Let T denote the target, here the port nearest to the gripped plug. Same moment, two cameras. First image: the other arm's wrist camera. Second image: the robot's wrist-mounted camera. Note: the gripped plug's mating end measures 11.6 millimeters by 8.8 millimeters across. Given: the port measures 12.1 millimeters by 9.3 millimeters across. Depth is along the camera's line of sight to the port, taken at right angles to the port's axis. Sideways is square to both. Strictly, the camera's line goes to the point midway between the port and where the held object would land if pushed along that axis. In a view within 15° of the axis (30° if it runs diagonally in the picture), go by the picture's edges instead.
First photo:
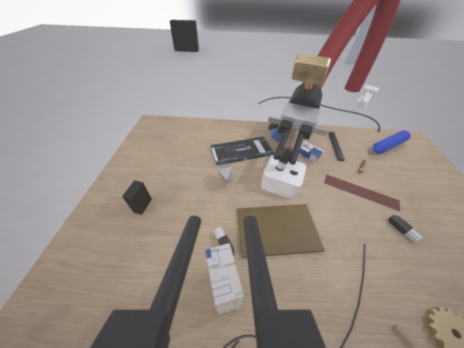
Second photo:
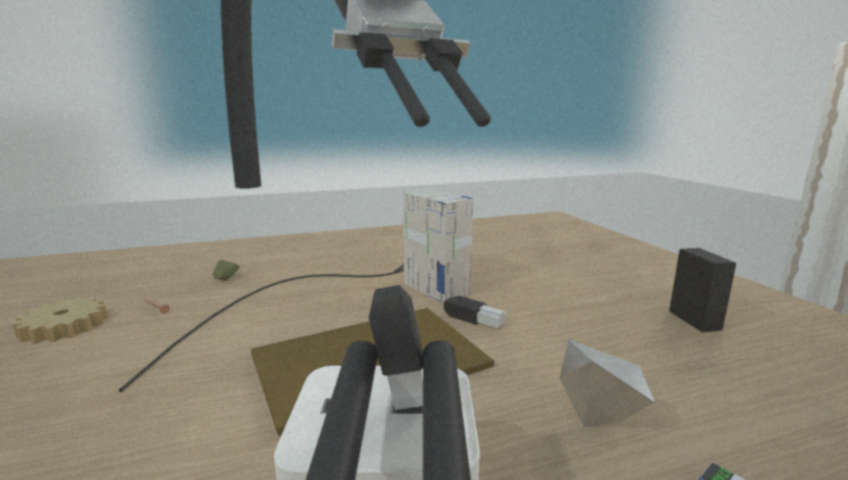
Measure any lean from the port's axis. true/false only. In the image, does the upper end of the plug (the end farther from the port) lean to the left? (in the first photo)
false

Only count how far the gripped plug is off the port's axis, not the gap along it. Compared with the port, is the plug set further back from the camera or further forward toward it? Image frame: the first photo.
Further back

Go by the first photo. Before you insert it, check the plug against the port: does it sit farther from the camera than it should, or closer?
Farther
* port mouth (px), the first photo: (279, 168)
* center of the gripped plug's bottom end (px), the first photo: (279, 166)
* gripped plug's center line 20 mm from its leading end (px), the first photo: (284, 158)
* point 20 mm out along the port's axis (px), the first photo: (282, 159)
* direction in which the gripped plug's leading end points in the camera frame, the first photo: [-0.18, 0.60, 0.78]
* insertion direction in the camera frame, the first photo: [-0.02, 0.66, 0.75]
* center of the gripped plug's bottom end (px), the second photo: (411, 401)
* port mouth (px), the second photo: (410, 405)
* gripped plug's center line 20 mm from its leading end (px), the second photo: (400, 351)
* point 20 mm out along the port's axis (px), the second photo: (409, 355)
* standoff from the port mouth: 2.4 mm
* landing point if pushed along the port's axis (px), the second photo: (412, 407)
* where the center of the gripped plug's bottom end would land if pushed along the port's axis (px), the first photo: (279, 167)
